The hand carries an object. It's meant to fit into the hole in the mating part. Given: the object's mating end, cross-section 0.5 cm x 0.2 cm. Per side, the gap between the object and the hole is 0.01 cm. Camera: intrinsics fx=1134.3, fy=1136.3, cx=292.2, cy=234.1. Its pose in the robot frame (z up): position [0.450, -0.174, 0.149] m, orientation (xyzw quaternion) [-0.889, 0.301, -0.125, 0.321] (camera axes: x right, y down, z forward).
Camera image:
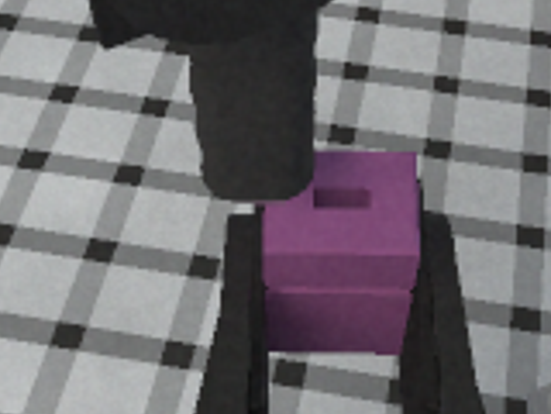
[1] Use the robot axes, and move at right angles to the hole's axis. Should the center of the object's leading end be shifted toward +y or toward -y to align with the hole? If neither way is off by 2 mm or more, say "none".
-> -y
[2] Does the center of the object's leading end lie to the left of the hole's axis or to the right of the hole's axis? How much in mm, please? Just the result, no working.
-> 7.5 mm left
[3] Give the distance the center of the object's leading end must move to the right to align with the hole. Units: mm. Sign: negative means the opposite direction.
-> 7.5
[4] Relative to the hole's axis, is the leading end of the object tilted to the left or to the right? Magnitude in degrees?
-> 0 degrees
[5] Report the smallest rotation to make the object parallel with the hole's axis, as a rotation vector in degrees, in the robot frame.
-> [0, 0, 0]
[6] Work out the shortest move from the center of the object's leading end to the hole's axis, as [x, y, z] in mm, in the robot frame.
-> [5.7, -4.8, 0.2]
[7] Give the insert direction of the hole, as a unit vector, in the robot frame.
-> [0.14, 0.13, -0.98]
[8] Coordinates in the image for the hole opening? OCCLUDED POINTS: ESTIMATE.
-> (341, 198)
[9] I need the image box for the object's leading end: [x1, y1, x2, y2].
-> [231, 185, 287, 205]
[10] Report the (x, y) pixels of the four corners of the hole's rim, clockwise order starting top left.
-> (313, 187), (370, 188), (370, 209), (312, 208)
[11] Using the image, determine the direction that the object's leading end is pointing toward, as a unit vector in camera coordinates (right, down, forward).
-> [0.00, 0.49, 0.87]
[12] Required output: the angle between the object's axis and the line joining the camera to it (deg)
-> 31
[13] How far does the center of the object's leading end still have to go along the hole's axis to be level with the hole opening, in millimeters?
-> 0.2 mm
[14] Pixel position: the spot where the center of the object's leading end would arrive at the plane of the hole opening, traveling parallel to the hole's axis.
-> (259, 196)
